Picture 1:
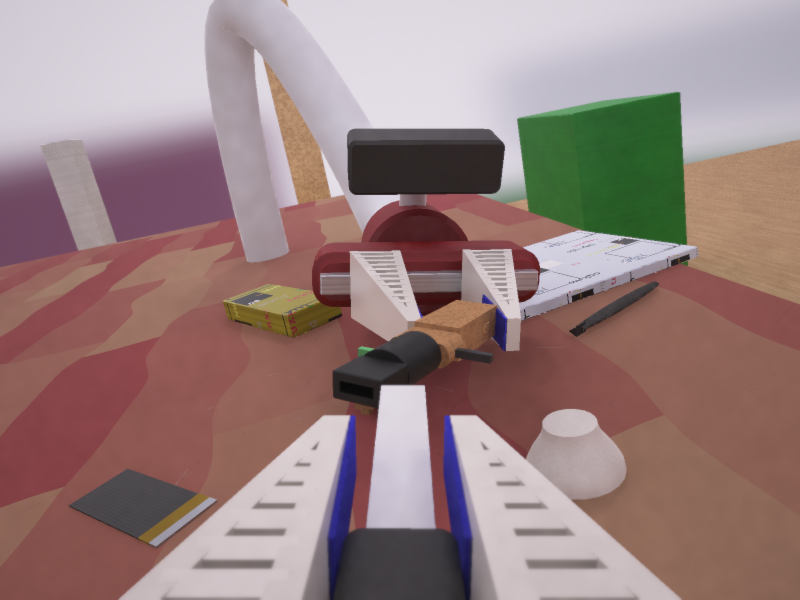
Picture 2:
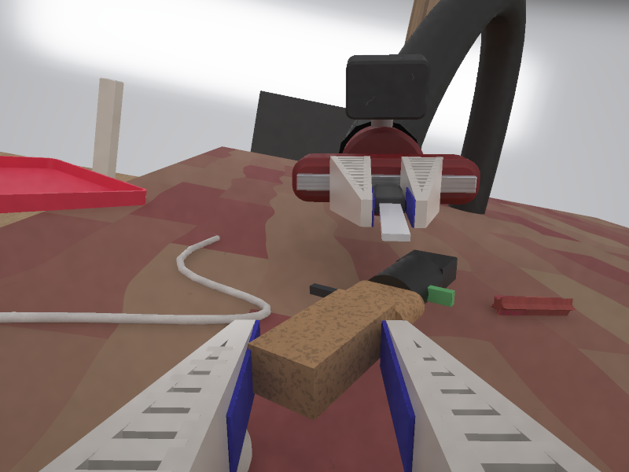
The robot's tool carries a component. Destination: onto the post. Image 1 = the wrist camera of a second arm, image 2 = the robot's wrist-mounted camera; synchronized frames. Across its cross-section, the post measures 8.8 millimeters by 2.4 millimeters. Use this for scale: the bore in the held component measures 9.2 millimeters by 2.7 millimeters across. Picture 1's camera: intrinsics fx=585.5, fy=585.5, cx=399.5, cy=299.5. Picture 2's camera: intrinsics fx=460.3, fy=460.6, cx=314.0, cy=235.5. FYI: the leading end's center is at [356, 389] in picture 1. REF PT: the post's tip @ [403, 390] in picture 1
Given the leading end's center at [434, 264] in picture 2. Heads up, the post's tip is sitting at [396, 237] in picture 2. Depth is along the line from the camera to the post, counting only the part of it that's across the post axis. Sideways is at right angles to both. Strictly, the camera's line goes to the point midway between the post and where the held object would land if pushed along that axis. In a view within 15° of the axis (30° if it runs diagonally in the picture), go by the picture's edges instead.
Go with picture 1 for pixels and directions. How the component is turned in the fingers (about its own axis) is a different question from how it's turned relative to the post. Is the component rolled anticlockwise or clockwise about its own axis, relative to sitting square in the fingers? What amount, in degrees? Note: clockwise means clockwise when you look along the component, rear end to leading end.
0 deg
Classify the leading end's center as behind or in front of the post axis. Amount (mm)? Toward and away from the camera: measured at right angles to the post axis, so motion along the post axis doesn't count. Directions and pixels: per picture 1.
Behind, 5.8 mm
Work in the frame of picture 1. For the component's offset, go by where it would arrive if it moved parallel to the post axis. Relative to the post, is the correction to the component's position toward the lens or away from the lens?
Toward the lens
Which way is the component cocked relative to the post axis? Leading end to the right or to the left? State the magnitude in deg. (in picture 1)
Left, 28 deg
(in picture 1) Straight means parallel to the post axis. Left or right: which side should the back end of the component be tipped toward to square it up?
Left
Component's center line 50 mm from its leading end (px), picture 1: [449, 333]
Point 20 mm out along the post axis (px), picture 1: [403, 357]
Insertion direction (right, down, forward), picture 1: [-0.01, 0.25, -0.97]
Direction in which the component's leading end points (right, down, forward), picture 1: [-0.49, 0.20, -0.85]
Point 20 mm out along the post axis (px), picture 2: [400, 257]
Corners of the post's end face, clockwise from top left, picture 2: [382, 233], [410, 234], [410, 241], [382, 240]
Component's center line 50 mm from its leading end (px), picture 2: [345, 331]
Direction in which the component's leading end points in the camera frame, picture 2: [0.57, -0.23, 0.79]
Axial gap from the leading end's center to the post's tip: 11.3 mm
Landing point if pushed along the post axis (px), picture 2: [429, 252]
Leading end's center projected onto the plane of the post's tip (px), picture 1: [351, 411]
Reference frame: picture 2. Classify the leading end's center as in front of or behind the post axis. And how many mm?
Behind, 7.9 mm
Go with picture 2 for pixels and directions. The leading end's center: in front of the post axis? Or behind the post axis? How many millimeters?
Behind, 7.9 mm
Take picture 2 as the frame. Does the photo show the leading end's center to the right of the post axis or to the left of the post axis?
Right
